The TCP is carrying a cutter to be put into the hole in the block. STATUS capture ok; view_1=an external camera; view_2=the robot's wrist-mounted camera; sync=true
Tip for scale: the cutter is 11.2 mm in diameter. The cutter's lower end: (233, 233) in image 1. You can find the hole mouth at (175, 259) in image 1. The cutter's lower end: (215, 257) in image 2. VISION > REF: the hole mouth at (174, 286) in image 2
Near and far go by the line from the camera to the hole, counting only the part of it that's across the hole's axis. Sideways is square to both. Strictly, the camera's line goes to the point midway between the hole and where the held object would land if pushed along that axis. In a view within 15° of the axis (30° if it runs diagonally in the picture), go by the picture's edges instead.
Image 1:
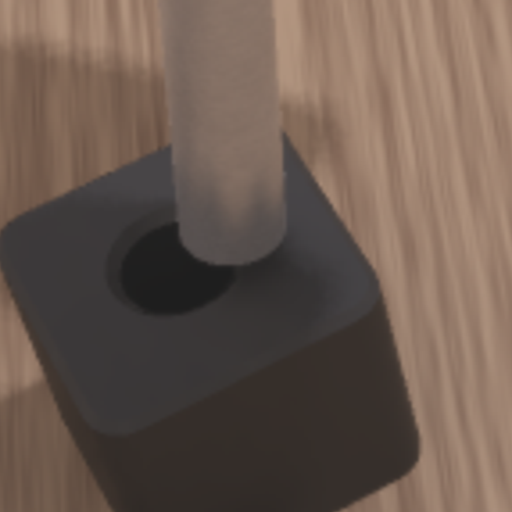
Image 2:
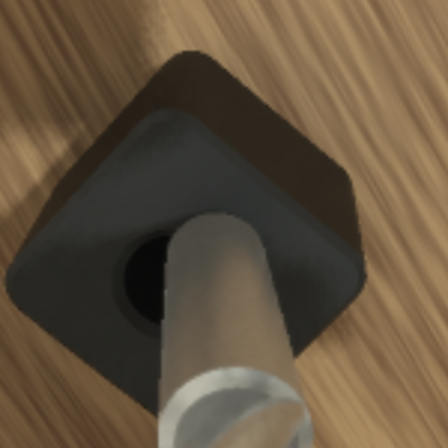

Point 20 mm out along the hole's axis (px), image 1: (135, 143)
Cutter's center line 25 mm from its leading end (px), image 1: (220, 66)
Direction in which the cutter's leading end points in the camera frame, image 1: [-0.10, 0.74, 0.66]
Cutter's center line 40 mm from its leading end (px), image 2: (229, 378)
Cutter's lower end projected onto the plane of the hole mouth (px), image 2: (216, 254)
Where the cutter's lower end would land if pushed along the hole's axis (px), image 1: (235, 238)
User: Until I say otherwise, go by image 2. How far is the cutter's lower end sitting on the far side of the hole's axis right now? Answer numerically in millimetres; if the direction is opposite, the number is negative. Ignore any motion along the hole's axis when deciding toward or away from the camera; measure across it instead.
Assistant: -5.1
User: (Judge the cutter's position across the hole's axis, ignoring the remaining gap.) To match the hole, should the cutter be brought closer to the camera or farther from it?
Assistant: Farther
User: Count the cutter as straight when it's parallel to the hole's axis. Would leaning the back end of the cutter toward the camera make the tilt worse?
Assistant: Yes
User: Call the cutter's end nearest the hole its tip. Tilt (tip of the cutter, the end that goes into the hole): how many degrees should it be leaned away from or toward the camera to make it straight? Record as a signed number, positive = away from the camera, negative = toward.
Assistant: -8°
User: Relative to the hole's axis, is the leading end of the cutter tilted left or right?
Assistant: Left
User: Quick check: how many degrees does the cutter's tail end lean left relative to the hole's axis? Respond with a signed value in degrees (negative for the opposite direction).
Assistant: -3
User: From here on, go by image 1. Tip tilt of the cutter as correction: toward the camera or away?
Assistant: As correction, the tip should be tilted 3° away from the camera.
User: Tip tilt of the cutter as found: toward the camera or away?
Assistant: As found, the tip is tilted 3° toward the camera.
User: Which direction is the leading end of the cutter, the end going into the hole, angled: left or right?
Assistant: left
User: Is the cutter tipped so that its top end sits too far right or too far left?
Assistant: right
